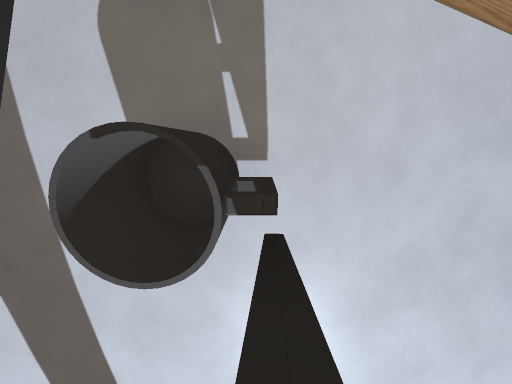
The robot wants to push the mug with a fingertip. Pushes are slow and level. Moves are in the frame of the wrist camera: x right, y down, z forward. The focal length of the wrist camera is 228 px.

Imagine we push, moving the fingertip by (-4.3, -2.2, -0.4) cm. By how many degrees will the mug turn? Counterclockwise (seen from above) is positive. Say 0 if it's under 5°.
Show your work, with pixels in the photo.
The push goes from (273, 242) to (208, 209).
In the photo, it goes mostly left.
The center of mass is at (184, 189). Projected to the push's height, it's at (177, 193).
The push's line passes through the center of mass.
Pushing left, through the center of mass, slides it with almost no turn.
Answer: 0
